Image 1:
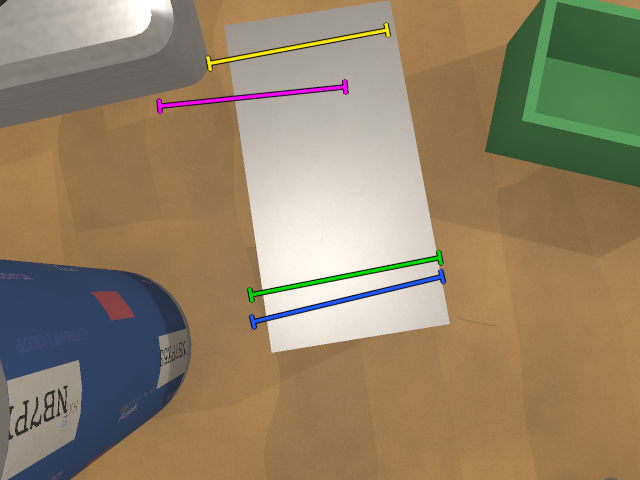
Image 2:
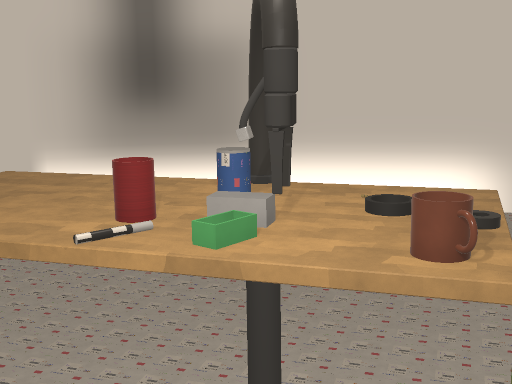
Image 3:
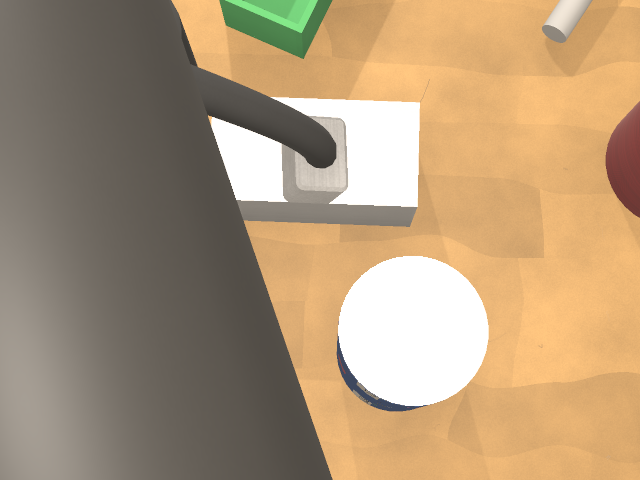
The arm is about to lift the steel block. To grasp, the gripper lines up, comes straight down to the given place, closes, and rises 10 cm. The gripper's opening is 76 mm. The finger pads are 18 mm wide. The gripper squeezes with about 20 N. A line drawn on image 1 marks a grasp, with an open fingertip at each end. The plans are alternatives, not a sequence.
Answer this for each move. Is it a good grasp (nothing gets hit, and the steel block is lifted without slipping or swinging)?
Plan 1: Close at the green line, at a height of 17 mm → No.
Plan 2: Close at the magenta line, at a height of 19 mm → No.
